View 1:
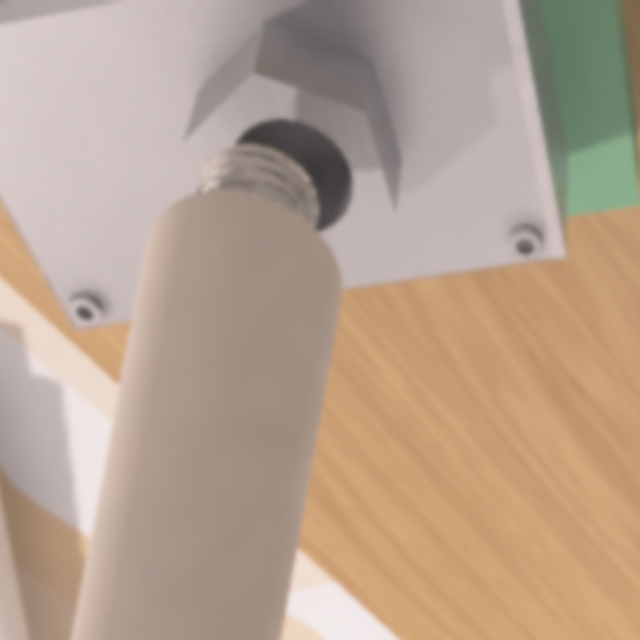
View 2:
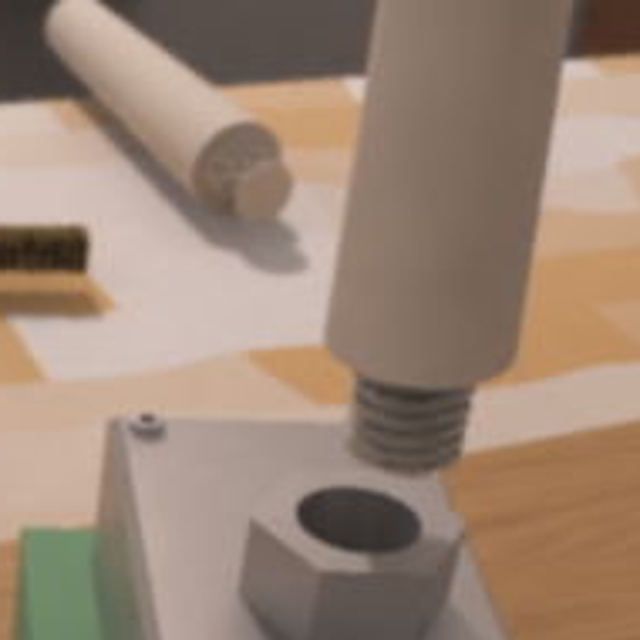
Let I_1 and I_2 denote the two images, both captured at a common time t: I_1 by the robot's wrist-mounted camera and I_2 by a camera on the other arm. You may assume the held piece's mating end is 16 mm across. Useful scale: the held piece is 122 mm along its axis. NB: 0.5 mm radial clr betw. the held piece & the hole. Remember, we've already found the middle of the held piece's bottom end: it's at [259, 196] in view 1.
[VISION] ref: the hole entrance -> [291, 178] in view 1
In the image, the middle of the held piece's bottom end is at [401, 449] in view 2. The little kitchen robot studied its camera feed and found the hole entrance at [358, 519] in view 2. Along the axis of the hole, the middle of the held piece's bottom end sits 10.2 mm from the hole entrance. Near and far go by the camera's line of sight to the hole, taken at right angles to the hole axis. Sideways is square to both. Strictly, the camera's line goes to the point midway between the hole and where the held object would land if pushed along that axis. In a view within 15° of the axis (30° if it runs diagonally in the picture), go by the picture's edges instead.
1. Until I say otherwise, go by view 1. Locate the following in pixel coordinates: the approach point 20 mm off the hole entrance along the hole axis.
[273, 269]

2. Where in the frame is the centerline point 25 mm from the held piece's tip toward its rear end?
[236, 327]

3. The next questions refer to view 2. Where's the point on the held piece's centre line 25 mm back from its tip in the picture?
[429, 277]

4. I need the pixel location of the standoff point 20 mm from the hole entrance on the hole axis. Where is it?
[385, 390]

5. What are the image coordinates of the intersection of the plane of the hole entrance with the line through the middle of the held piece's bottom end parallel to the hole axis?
[387, 514]

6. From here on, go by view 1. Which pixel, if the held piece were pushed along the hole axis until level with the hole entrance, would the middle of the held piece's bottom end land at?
[269, 151]

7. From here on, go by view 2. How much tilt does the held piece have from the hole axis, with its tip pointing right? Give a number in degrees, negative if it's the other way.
3

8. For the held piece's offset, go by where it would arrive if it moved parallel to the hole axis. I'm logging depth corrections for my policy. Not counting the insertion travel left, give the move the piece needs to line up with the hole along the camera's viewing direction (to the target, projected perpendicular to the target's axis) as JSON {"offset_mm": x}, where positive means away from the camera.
{"offset_mm": -2.8}

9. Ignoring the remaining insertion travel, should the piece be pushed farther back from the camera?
No.

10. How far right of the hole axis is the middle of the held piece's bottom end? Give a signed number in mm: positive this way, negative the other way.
3.6

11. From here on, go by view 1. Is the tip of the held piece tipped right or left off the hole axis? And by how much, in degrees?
1 deg left
